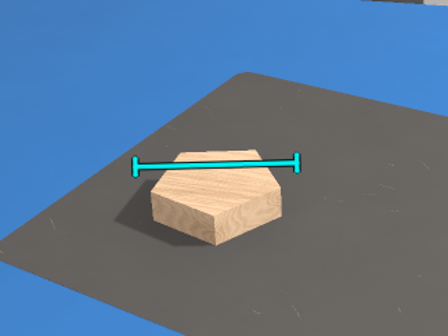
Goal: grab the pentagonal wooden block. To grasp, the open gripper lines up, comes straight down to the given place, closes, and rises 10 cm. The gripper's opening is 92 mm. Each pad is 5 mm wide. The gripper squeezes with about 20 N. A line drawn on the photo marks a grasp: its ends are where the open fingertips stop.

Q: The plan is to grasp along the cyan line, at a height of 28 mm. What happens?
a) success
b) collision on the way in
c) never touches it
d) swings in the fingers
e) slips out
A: c
